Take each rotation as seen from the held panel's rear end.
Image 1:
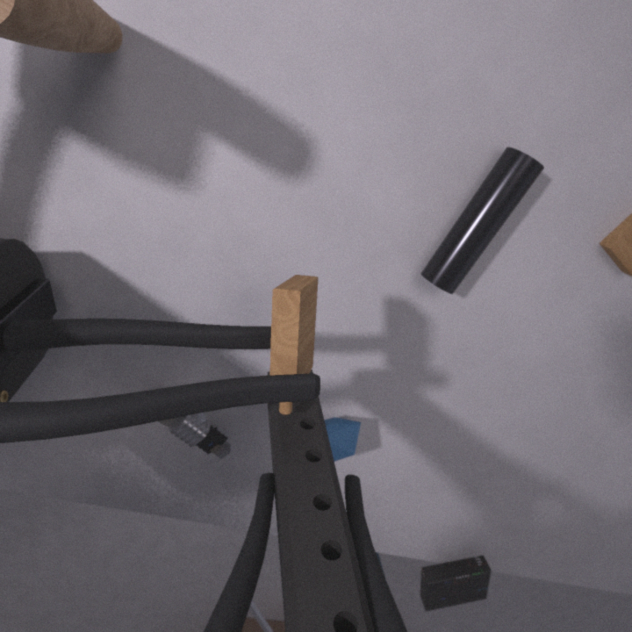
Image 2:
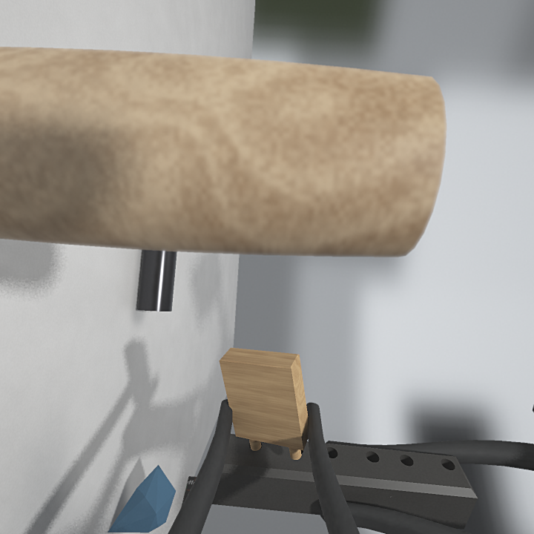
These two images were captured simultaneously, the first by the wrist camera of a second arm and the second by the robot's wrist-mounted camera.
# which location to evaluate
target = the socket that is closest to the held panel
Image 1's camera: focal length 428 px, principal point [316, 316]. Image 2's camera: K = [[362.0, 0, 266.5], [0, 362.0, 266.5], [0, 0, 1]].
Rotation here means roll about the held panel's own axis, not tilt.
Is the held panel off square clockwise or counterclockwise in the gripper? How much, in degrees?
clockwise, 21°
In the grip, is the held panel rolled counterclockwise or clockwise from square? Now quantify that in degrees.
clockwise, 21°
